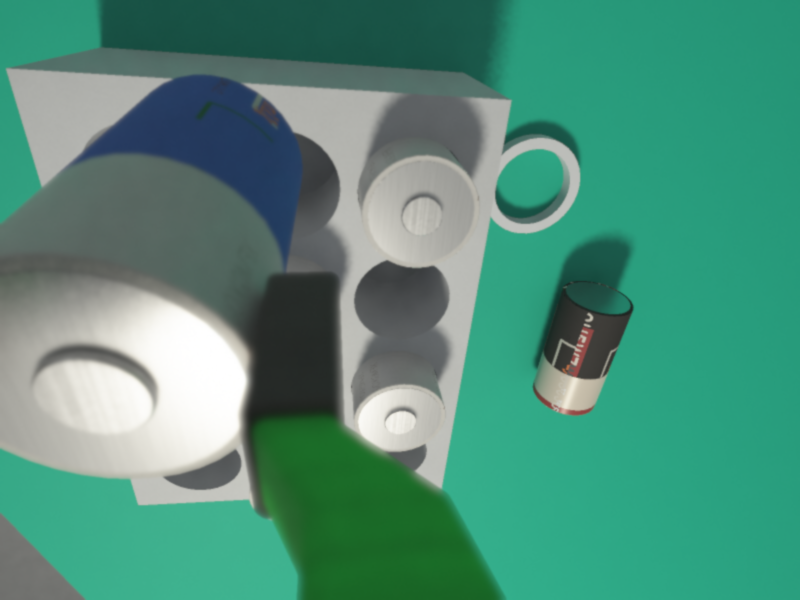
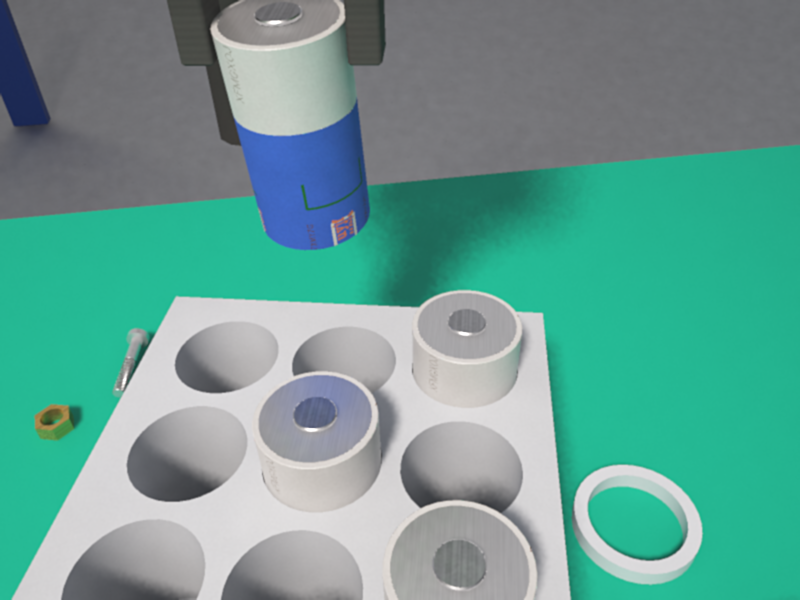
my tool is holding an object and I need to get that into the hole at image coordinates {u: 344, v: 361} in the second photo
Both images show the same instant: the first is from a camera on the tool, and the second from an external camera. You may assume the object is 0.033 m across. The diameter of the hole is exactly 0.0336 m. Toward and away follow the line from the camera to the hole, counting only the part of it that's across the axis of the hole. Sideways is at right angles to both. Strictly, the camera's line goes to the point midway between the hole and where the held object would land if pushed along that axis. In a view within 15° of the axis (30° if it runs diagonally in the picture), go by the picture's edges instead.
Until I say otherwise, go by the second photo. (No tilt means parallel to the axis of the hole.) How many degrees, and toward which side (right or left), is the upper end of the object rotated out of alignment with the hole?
3° to the left
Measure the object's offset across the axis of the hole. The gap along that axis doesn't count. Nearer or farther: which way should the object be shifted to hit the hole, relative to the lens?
Nearer
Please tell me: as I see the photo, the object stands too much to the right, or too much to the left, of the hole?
Too much to the left
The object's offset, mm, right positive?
-3.4 mm
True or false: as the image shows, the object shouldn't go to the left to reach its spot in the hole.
True
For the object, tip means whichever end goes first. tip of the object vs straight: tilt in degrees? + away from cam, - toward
+6°
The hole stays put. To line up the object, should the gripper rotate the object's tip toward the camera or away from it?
Rotate the tip 6° toward the camera.
